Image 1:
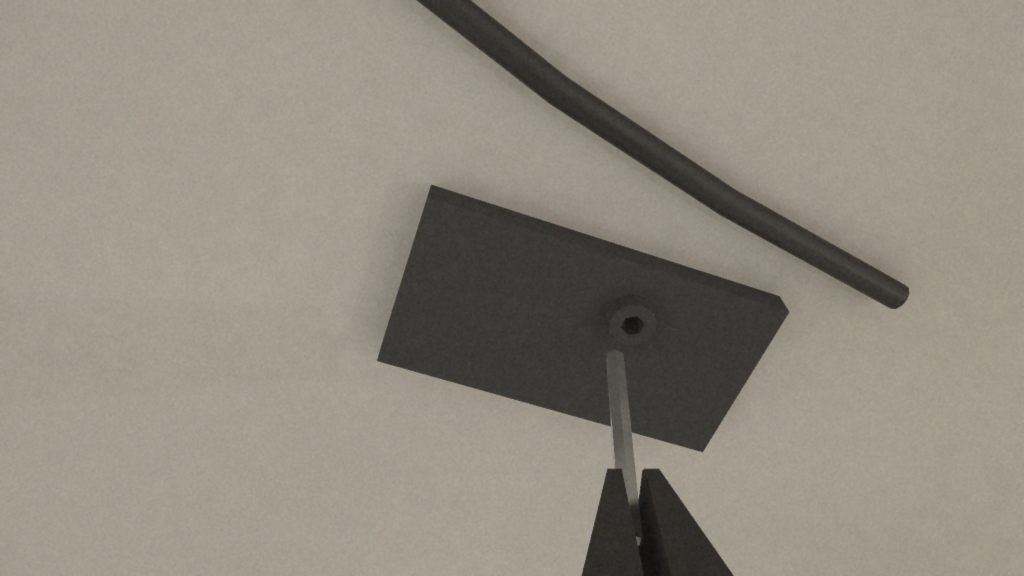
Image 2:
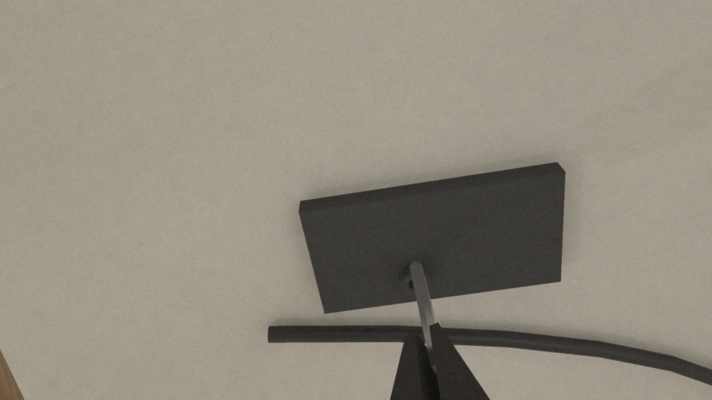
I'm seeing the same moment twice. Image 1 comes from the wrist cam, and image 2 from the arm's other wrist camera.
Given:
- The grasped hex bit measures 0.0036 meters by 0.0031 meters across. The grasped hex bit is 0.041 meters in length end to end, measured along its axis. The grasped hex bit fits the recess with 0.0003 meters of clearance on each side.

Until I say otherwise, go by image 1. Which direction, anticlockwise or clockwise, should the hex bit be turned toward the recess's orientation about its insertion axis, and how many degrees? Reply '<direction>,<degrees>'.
clockwise,18.8
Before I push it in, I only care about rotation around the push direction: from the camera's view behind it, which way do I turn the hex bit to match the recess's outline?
Clockwise
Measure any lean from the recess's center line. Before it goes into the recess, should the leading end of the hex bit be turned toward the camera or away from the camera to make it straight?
away
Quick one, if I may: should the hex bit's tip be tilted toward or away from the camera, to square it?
Away
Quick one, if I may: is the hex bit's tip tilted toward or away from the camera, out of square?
Toward
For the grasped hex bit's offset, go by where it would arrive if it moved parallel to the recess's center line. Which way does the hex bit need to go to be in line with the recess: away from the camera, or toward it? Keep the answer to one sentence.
It needs to go toward the camera.
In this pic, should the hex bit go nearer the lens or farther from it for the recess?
Nearer
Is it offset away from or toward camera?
Away
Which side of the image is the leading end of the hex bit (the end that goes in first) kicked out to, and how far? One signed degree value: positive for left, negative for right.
-4.3°
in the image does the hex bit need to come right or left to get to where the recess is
right
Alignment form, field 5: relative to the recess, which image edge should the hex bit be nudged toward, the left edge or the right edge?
Right edge
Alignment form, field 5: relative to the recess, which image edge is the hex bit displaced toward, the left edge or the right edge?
Left edge
